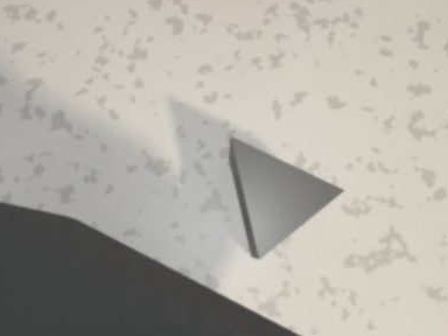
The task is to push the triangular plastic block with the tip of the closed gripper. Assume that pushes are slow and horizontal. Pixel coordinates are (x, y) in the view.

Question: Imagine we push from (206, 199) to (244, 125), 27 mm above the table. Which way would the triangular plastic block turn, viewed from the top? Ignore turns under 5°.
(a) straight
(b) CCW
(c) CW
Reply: c
